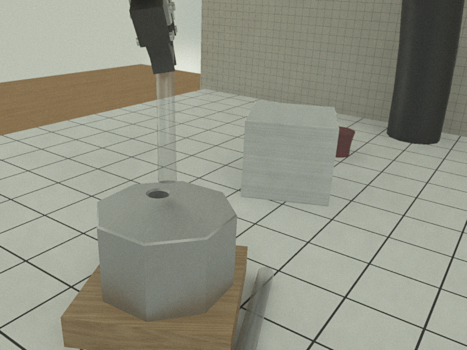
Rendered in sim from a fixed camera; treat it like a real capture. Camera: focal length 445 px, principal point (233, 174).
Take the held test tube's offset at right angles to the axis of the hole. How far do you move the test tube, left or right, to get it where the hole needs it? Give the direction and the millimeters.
5.4 mm left
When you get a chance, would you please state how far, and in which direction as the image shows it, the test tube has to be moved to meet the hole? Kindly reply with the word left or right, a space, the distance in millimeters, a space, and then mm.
left 5.4 mm
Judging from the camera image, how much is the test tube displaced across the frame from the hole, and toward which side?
5.4 mm toward the right
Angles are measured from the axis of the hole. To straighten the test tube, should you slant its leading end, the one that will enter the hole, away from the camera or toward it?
away
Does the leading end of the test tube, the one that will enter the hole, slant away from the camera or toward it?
toward
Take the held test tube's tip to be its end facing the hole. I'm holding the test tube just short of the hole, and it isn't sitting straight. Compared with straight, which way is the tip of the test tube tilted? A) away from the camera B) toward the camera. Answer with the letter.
B
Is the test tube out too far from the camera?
No
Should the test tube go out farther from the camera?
Yes
